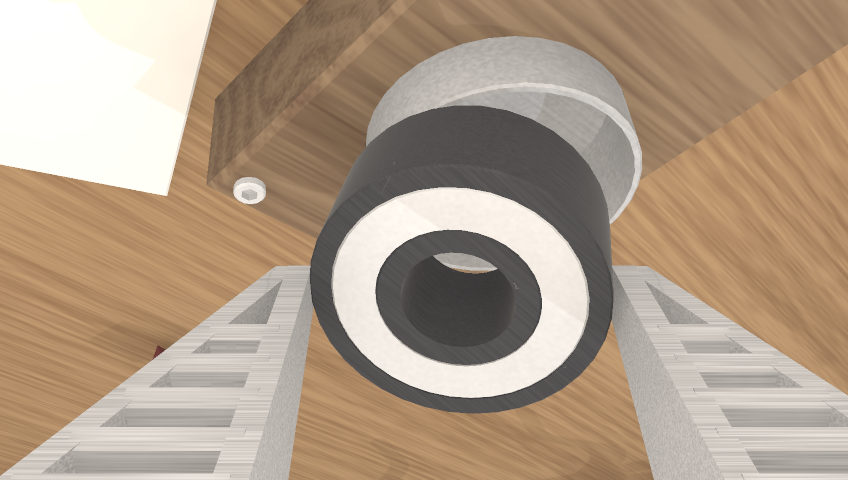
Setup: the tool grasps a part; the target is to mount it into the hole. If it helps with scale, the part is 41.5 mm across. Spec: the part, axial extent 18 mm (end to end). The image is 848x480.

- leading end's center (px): [471, 230]
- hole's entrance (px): [505, 189]
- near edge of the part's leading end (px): [458, 105]
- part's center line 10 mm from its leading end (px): [464, 267]
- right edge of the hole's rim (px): [634, 167]
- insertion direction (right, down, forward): [-0.07, -0.78, 0.62]
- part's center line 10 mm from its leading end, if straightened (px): [479, 283]
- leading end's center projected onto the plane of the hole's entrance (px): [464, 181]
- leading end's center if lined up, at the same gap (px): [514, 238]

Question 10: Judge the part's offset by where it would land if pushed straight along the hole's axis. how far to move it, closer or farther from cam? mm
farther, 3.6 mm

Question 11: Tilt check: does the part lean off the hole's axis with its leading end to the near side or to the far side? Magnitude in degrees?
20.9° to the far side

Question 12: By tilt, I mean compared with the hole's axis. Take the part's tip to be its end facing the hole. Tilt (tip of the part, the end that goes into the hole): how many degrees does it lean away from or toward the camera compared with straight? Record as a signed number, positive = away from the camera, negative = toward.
20.9°

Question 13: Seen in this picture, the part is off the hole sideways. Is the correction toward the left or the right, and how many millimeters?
Toward the right, 6.3 mm

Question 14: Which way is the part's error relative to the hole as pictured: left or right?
Left
